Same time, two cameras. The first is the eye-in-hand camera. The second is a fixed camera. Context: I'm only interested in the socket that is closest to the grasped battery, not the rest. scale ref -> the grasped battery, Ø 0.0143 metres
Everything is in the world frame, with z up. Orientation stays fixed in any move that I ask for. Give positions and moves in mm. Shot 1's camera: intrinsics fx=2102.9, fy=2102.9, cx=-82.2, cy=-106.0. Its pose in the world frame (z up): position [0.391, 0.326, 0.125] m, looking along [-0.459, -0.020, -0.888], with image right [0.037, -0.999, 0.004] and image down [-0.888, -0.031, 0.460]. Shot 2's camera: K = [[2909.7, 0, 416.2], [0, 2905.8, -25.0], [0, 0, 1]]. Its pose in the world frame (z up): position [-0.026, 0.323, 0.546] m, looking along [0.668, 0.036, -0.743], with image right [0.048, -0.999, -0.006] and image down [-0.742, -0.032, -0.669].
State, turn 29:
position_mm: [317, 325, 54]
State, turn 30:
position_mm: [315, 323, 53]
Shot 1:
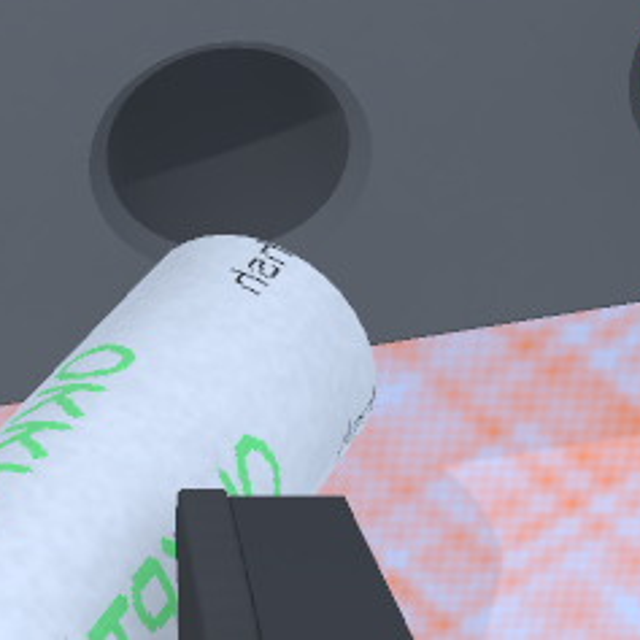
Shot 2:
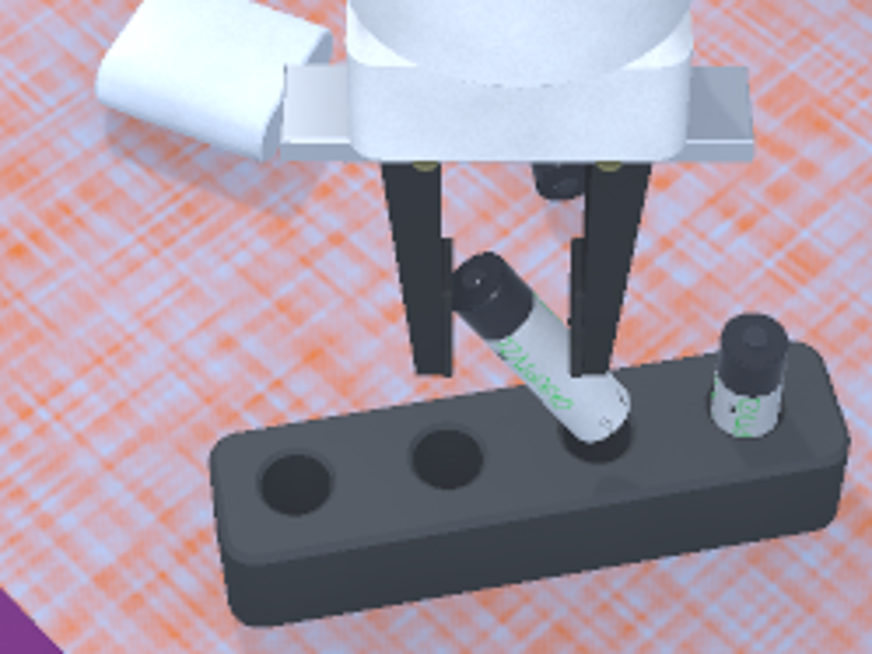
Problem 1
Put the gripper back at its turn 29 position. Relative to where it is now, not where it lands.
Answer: [2, 2, 1]

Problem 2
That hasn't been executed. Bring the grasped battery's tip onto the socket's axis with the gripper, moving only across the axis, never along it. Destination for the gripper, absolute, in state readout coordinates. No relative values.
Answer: [319, 323, 53]
